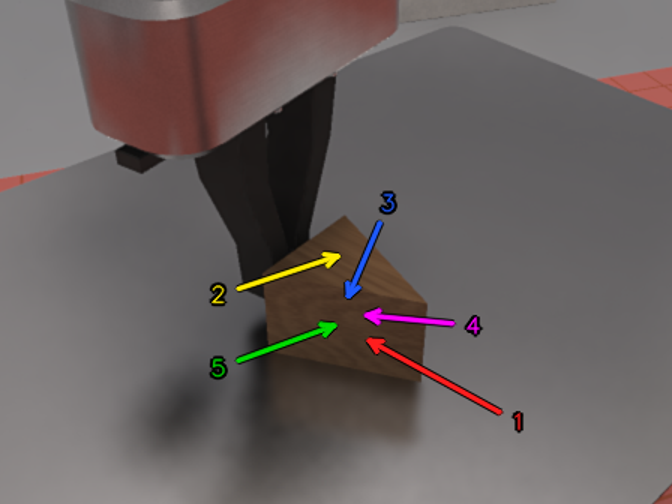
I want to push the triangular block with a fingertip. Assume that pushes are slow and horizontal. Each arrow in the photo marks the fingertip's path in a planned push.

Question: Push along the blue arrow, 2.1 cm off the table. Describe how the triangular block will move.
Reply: It slides, and turns counterclockwise by about 30° (seen from above).
